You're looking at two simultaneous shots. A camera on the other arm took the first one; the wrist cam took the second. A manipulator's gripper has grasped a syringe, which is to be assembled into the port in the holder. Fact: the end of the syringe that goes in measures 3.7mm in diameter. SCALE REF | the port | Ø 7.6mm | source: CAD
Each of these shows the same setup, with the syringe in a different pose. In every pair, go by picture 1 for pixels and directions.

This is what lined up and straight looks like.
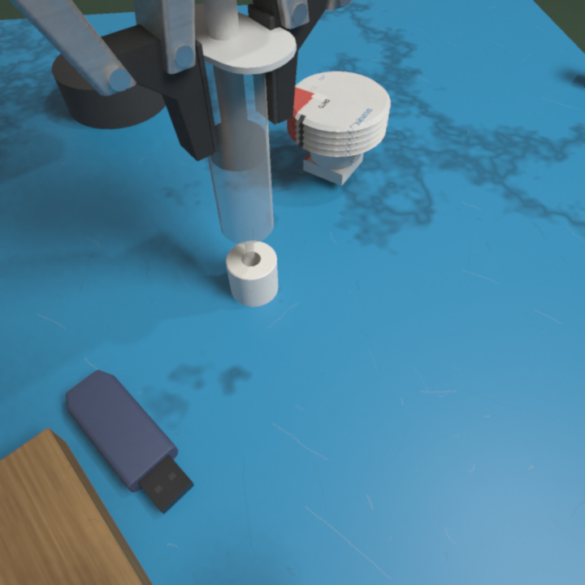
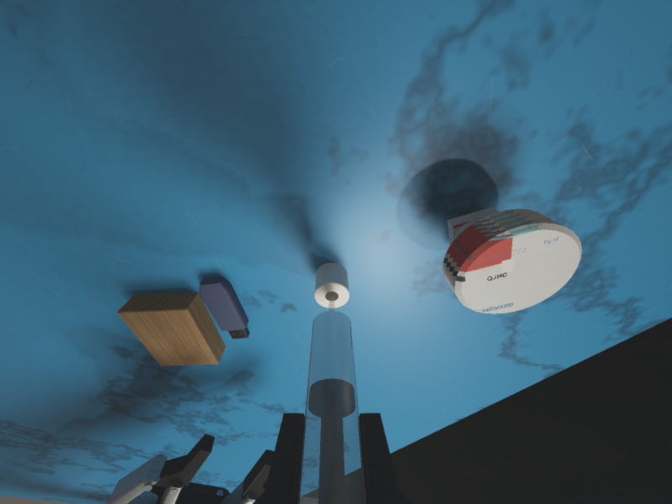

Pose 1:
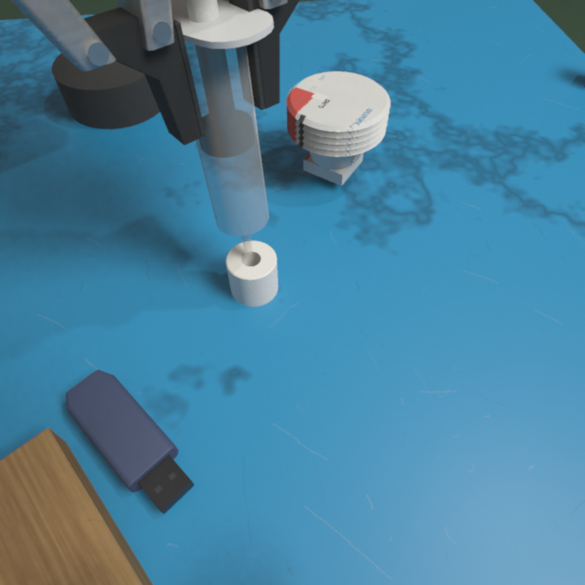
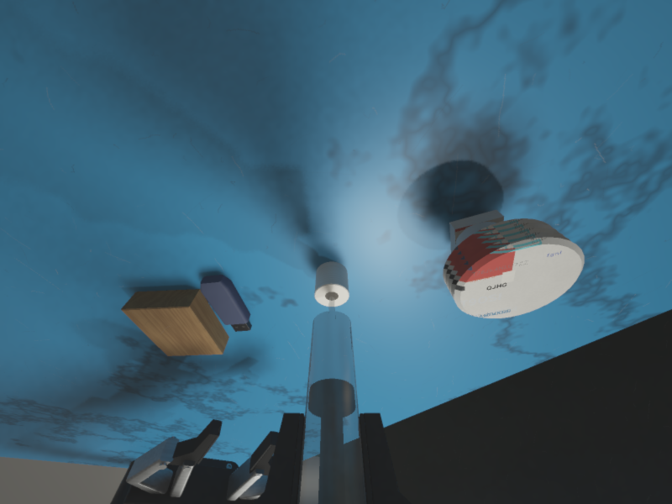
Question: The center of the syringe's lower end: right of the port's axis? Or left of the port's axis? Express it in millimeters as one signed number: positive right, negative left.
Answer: -1

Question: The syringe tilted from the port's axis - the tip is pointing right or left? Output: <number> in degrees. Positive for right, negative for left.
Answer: 3
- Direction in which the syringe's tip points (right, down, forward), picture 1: [0.06, 0.64, 0.76]
